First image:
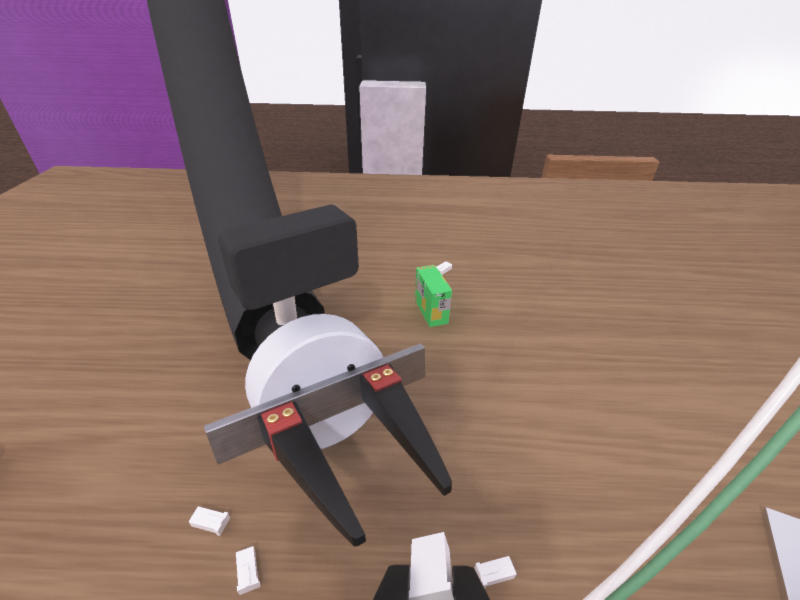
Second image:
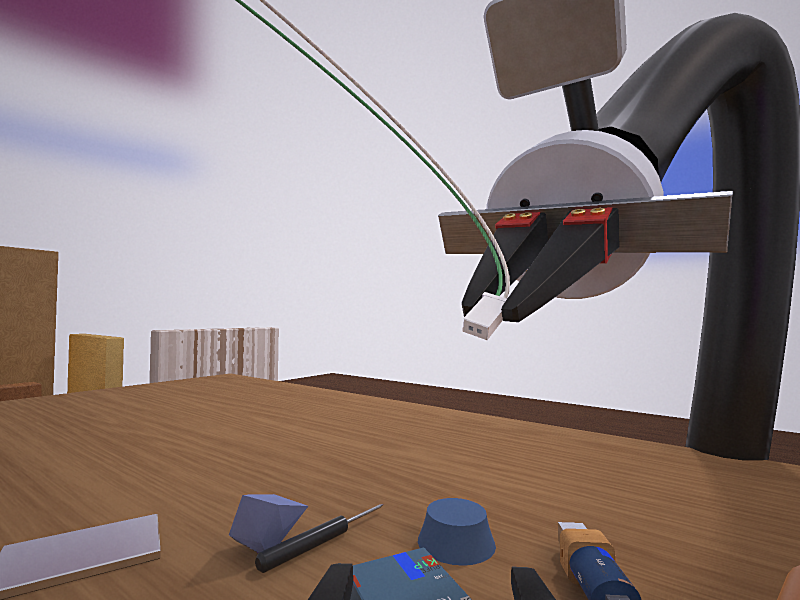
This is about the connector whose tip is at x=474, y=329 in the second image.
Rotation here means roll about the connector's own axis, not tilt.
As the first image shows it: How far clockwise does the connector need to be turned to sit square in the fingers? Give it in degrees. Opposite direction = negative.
15
